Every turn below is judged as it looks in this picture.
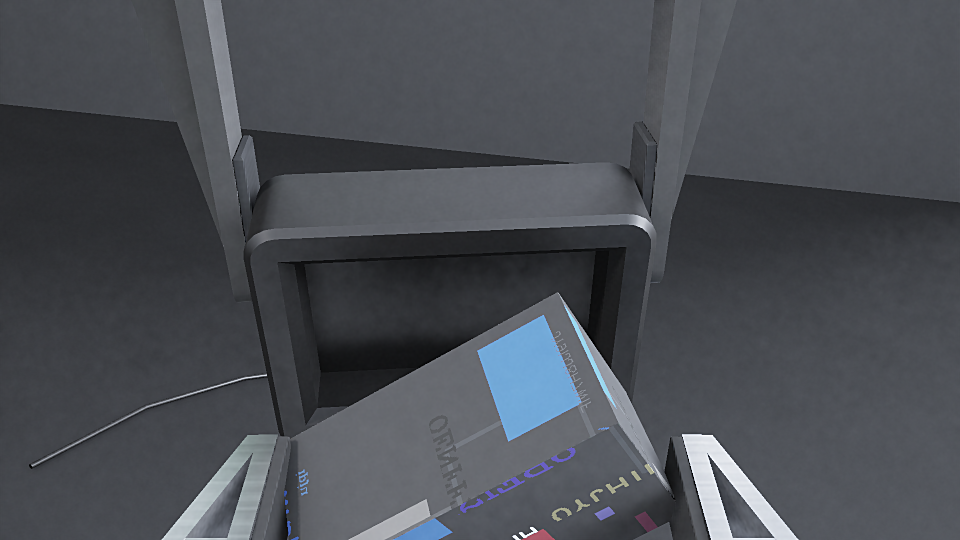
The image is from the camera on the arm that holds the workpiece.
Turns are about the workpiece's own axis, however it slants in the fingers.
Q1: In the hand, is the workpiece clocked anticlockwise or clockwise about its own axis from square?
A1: Anticlockwise
